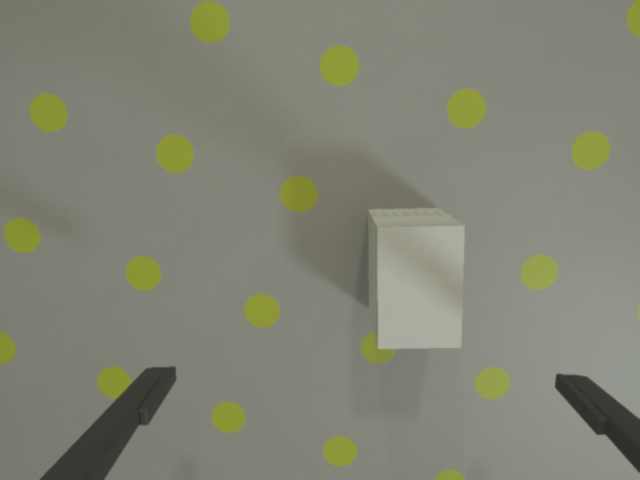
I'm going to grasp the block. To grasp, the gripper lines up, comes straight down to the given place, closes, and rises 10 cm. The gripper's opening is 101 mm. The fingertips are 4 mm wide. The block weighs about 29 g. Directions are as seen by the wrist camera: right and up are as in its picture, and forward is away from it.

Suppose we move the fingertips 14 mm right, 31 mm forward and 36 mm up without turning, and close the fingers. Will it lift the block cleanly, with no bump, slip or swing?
Yes
